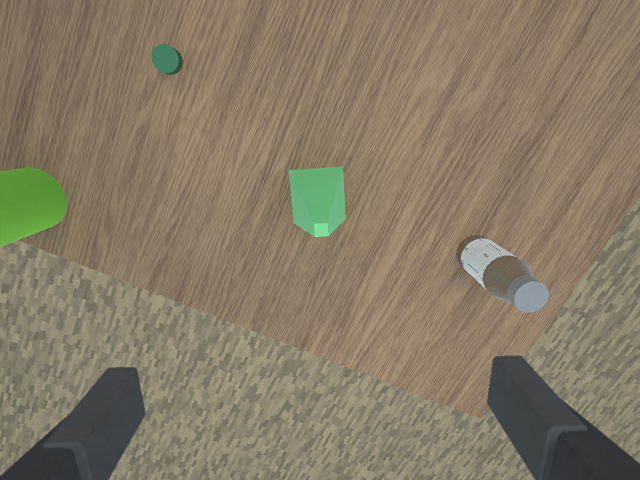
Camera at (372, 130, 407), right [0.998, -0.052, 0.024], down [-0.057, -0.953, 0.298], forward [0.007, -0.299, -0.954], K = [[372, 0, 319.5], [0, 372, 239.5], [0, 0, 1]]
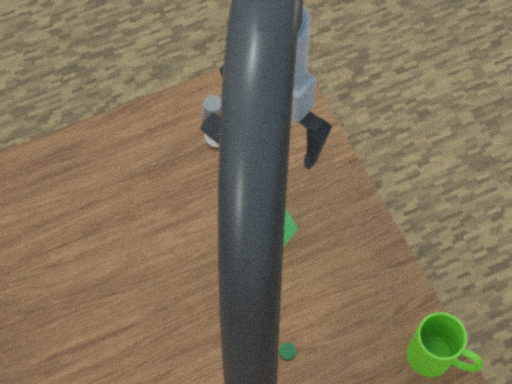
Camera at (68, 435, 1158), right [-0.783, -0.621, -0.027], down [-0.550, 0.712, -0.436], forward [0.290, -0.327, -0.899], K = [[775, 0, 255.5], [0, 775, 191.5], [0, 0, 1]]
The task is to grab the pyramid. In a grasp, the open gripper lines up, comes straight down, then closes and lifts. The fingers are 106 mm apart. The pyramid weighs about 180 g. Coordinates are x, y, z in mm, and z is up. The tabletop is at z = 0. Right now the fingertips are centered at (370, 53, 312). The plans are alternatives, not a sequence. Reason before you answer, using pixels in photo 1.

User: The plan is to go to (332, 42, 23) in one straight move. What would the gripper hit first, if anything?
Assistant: Path of the gripper's tip: (317, 385) to (277, 212)
Height above the table: 312 mm to 23 mm
After 238 mm, a finger hits the pyramid at (337, 226).
Answer: The pyramid

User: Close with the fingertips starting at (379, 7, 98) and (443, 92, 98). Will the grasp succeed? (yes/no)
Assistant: Open fingertips: (326, 266) and (398, 167)
Their height above the table: 98 mm
Way in: clear.
Between the pads: nothing. They close 7 mm to the side of it.
Answer: no

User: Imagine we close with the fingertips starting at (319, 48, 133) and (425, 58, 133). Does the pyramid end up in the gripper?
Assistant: Open fingertips: (248, 238) and (385, 218)
Their height above the table: 133 mm
Way in: clear.
The fingers overlap it by 8 mm from their tips.
Width at the pads: 12 mm
Once gripped, the pads press on it about 10° from head-on.
Weight: about 180 g
Center of mass: (318, 202), 0 mm horizontally from the middle of where it's gripped
The pads can hold that.
Answer: Yes

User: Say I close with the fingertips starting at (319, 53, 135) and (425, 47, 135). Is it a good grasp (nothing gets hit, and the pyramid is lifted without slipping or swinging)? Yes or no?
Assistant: Open fingertips: (247, 232) and (386, 232)
Their height above the table: 135 mm
Way in: clear.
The fingers overlap it by 6 mm from their tips.
Width at the pads: 12 mm
Once gripped, the pads press on it about 10° from head-on.
Weight: about 180 g
Center of mass: (318, 202), 2 mm horizontally from the middle of where it's gripped
The pads can hold that.
Answer: Yes

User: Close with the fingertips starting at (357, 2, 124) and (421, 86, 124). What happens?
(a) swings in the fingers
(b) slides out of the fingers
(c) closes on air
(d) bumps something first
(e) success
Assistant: Open fingertips: (301, 285) and (378, 179)
Their height above the table: 124 mm
Way in: clear.
The fingers overlap it by 7 mm from their tips.
They meet a corner or a slope.
That's too steep for friction to hold.
Answer: b

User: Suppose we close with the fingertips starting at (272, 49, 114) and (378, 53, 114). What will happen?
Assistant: Open fingertips: (194, 233) and (323, 221)
Their height above the table: 114 mm
Way in: a finger hits the pyramid at (326, 236).
Answer: A finger hits the pyramid on the way in.

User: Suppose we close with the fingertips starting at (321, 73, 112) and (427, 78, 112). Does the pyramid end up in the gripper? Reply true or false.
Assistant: Open fingertips: (250, 200) and (382, 187)
Their height above the table: 112 mm
Way in: clear.
Between the pads: nothing. They close 4 mm to the side of it.
Answer: false
